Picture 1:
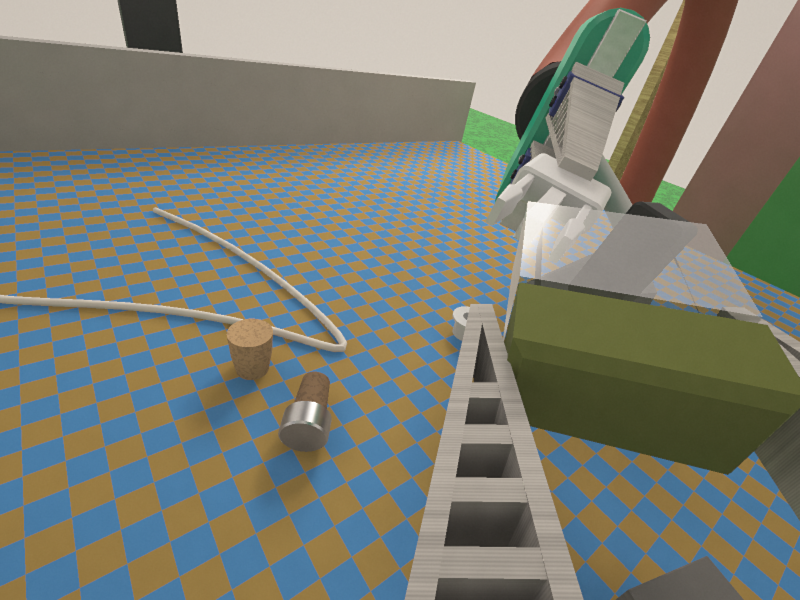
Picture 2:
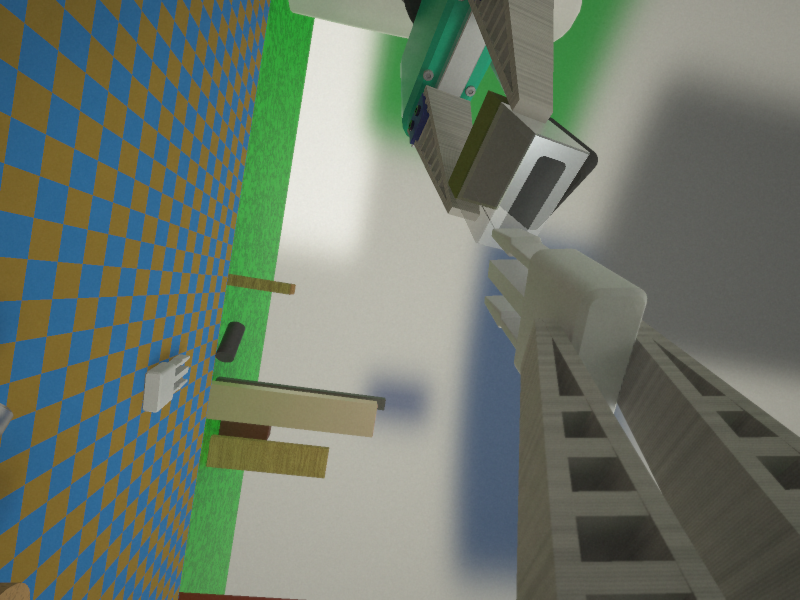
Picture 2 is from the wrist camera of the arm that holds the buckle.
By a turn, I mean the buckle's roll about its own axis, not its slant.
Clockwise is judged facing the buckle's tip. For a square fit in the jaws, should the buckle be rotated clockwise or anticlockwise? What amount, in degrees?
Anticlockwise, 0.4°

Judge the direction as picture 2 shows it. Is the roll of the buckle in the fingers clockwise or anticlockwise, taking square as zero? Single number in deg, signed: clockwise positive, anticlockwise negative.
-0.4

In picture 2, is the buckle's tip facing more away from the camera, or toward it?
Away
